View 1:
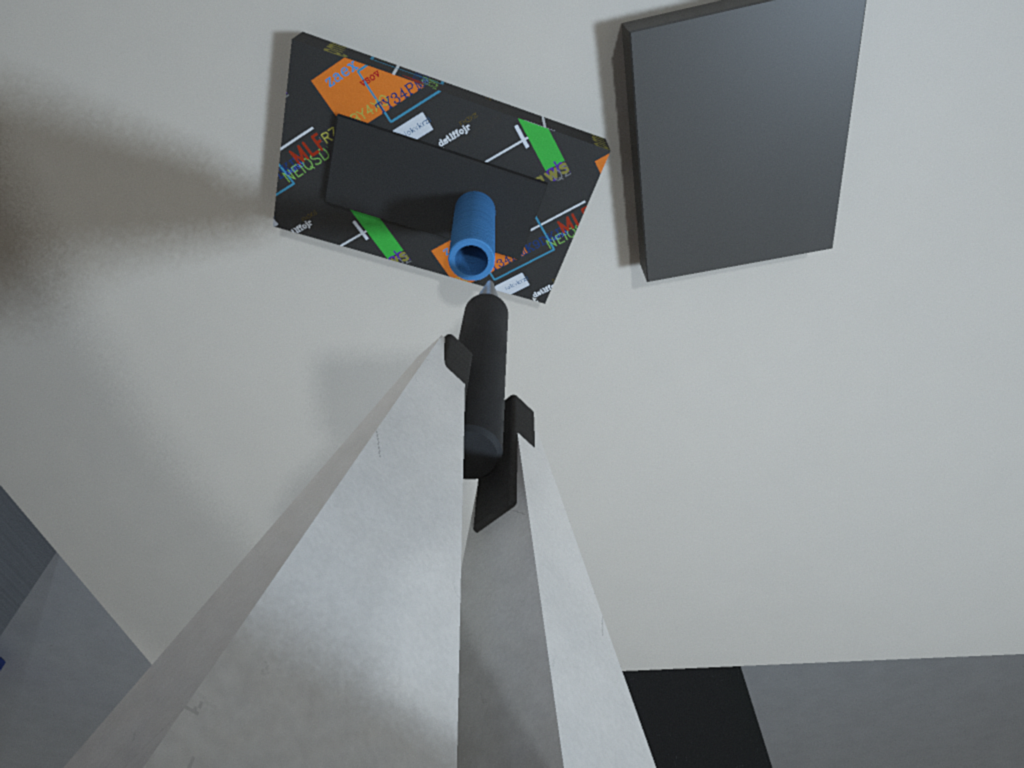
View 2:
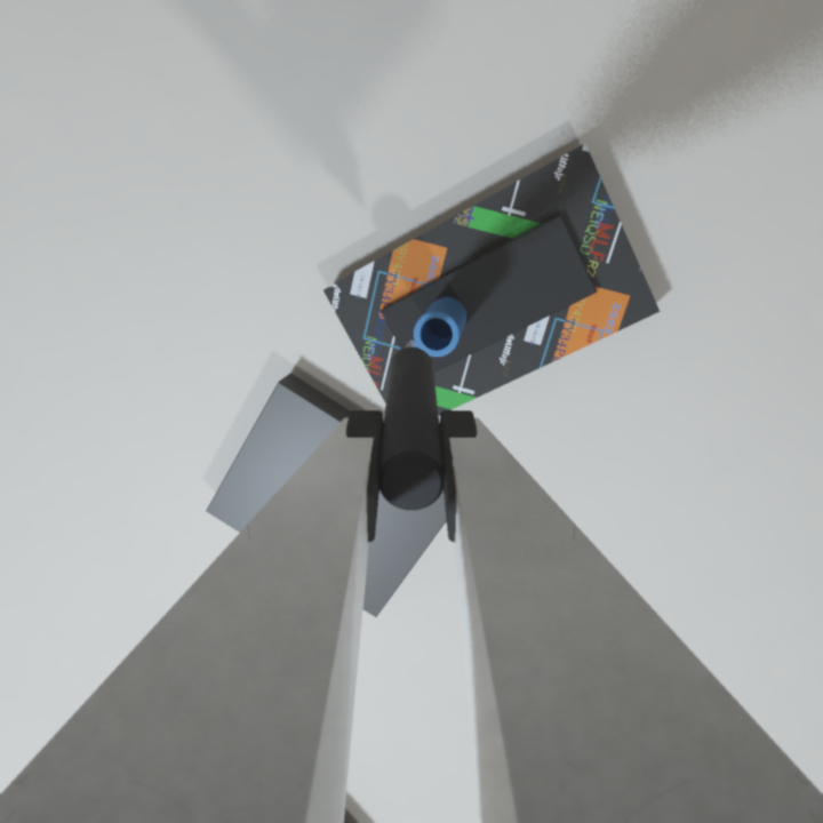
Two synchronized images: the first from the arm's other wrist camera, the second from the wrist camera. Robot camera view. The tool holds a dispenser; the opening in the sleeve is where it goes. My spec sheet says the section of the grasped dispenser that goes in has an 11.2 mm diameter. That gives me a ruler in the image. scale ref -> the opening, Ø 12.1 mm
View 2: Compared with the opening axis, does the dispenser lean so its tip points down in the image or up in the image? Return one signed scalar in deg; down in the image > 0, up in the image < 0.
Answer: -5
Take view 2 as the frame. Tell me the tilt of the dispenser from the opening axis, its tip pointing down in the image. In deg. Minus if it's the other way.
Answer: -5
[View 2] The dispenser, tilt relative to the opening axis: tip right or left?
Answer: Left
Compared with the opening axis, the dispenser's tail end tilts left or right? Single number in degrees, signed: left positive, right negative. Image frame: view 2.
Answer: -8
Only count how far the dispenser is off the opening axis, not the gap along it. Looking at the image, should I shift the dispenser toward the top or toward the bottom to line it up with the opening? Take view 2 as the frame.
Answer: Shift it toward the top of the image.
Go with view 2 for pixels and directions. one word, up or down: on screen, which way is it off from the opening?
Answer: down
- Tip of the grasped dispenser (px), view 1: [490, 283]
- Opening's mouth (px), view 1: [471, 260]
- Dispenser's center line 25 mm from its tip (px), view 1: [486, 310]
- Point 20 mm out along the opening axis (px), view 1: [469, 288]
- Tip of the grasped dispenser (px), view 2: [411, 343]
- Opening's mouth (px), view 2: [436, 334]
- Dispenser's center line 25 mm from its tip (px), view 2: [411, 365]
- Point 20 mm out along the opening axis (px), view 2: [429, 344]
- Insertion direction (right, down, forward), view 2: [0.14, -0.29, 0.95]
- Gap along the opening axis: 0.9 cm
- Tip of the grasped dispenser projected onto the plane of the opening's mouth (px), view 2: [414, 338]
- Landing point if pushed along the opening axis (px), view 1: [490, 271]
